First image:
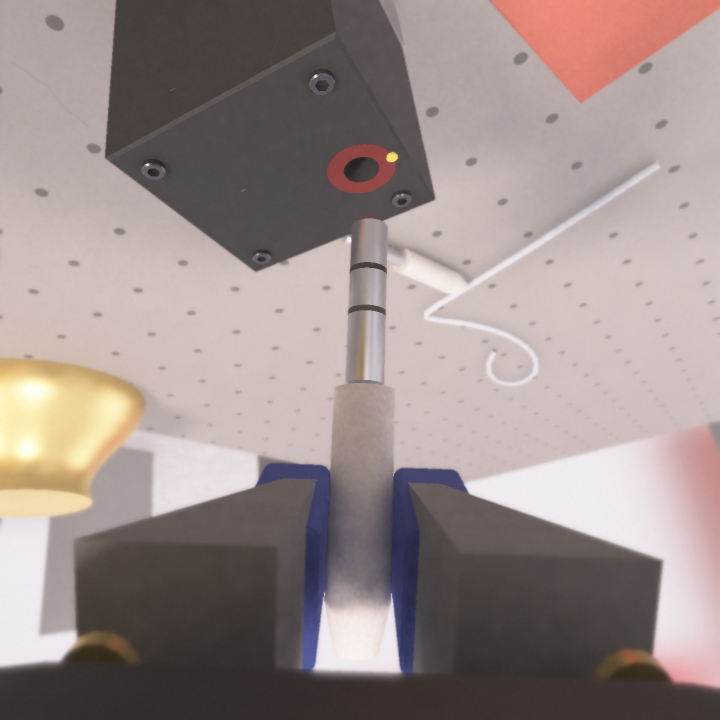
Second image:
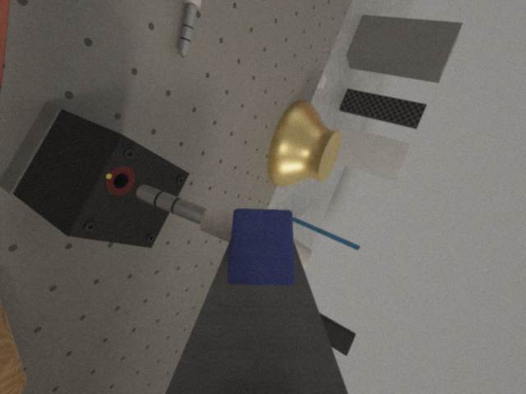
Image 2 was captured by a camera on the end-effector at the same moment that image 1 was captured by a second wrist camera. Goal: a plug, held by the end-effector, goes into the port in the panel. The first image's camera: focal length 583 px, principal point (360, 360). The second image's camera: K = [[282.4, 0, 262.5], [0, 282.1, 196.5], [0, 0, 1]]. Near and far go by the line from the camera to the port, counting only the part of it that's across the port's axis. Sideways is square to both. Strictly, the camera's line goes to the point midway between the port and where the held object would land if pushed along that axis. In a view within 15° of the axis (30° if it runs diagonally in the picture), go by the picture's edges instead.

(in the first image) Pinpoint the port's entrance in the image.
(361, 169)
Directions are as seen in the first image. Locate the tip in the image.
(369, 222)
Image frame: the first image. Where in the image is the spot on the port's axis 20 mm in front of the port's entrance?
(376, 261)
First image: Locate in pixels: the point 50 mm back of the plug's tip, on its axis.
(360, 518)
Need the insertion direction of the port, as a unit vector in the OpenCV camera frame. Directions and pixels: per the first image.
[-0.12, -0.91, 0.41]
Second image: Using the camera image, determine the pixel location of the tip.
(140, 190)
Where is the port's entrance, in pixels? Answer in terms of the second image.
(121, 180)
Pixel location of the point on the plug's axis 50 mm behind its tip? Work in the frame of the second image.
(257, 238)
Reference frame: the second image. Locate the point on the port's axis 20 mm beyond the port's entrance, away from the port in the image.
(154, 198)
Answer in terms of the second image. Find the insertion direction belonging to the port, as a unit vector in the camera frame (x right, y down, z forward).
[-0.83, -0.36, 0.43]
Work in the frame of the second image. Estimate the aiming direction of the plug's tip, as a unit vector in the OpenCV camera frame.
[-0.91, -0.34, 0.23]
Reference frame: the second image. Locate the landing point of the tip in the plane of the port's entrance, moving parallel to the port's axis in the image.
(121, 180)
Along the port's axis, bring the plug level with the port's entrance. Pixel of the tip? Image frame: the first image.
(361, 170)
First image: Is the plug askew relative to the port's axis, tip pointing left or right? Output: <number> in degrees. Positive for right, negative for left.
9.8
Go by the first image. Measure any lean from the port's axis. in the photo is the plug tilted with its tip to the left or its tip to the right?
right
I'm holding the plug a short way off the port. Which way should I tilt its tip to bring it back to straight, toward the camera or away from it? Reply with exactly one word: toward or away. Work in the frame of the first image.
away
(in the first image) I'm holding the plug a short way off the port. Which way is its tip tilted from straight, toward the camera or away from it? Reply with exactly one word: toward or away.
toward
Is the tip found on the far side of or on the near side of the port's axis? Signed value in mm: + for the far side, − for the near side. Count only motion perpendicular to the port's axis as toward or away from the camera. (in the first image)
0.1
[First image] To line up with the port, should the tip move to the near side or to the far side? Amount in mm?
near side, 0.1 mm
